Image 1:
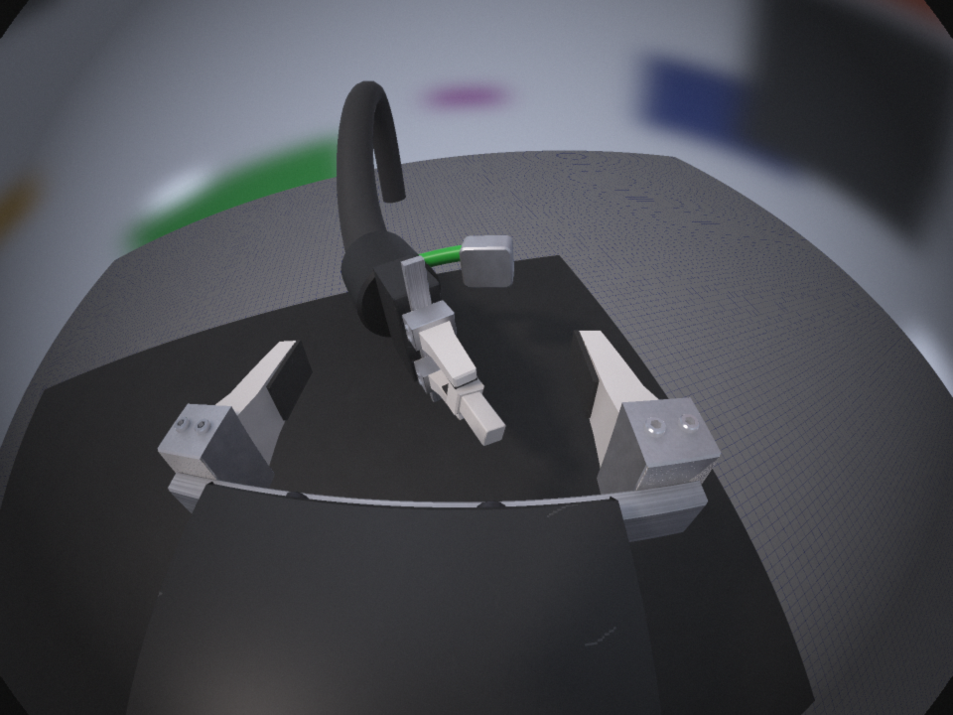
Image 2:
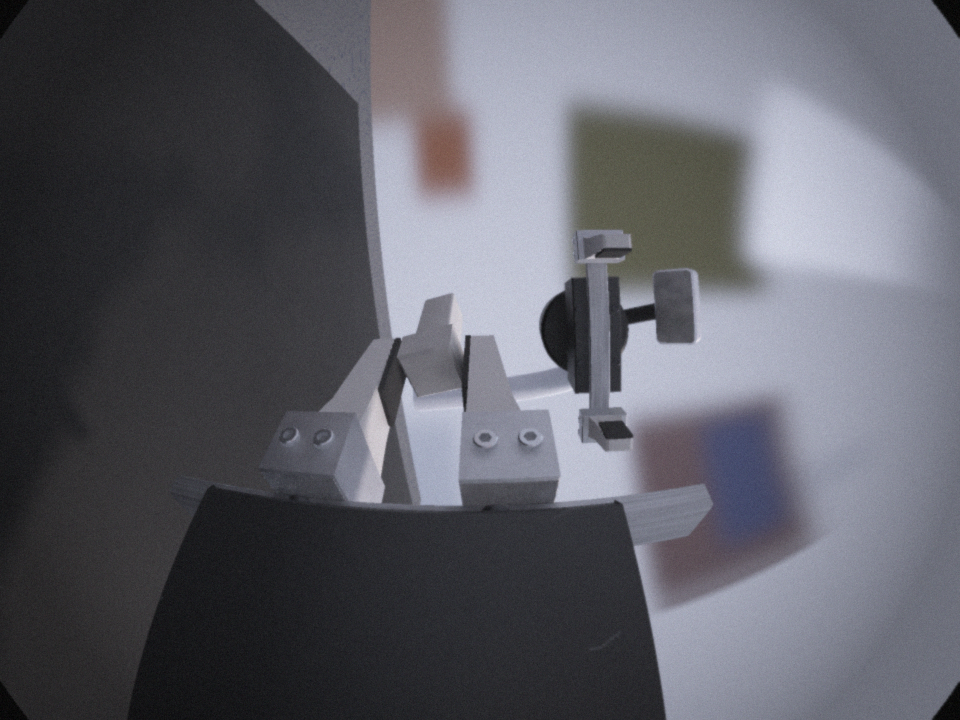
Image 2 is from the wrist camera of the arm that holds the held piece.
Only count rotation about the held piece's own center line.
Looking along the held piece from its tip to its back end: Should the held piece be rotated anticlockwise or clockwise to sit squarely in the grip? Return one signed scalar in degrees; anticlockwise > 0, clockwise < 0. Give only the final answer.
14.0
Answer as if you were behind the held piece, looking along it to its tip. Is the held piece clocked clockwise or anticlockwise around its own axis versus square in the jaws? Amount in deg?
14.0° anticlockwise
